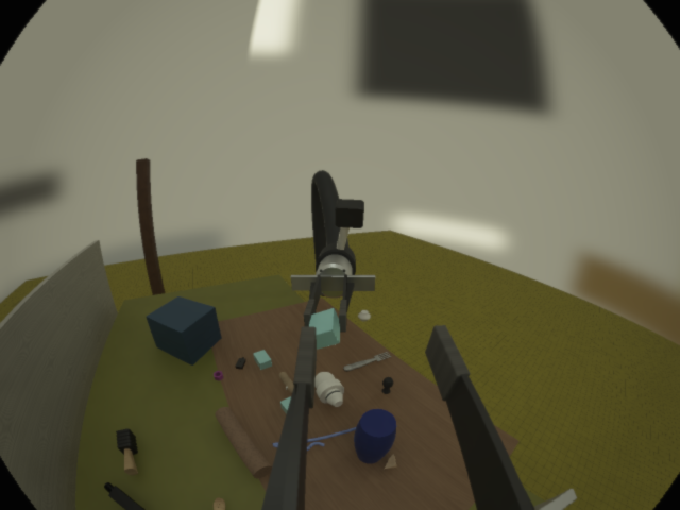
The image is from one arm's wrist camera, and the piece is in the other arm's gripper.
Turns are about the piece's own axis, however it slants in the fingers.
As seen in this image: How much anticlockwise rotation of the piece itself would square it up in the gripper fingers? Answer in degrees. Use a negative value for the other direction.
-20

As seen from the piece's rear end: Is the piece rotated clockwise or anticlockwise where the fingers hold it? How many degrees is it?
20° clockwise

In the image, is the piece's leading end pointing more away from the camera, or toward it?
toward

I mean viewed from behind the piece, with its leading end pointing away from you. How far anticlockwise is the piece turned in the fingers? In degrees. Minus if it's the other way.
-20
